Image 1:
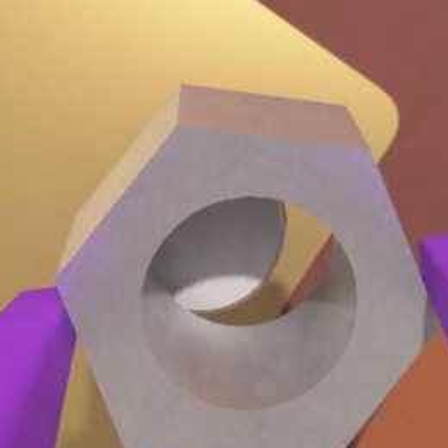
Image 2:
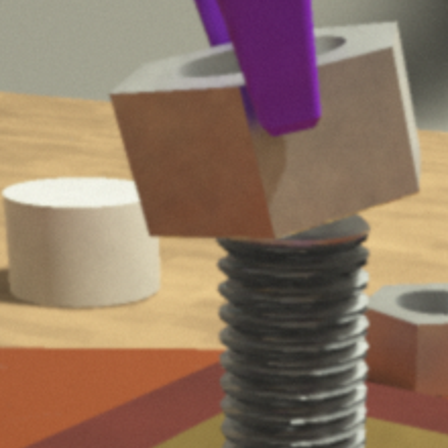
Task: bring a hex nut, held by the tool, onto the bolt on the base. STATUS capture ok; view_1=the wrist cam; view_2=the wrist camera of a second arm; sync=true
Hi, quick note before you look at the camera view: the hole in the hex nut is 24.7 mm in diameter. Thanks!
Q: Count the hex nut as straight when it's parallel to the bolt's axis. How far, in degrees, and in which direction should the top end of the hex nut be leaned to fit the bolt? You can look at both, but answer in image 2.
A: 12° to the right
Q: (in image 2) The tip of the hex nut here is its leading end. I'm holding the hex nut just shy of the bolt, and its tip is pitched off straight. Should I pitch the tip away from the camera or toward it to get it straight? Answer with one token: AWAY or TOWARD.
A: TOWARD
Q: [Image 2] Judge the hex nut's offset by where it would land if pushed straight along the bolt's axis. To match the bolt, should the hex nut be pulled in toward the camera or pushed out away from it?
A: Pushed out
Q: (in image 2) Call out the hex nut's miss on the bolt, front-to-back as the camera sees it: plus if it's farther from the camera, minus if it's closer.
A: -5.7 mm
